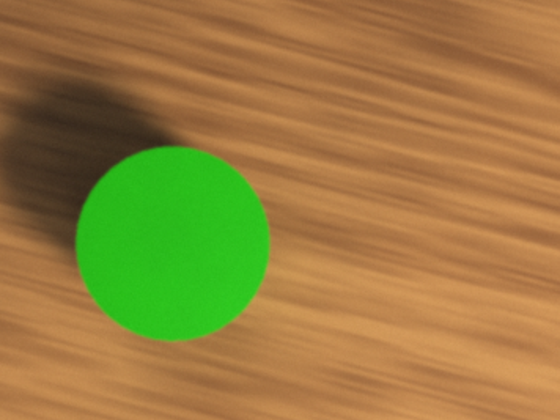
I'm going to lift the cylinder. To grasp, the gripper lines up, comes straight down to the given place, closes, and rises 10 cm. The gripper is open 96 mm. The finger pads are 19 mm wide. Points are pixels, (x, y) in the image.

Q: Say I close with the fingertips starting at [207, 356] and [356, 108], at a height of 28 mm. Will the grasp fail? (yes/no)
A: yes
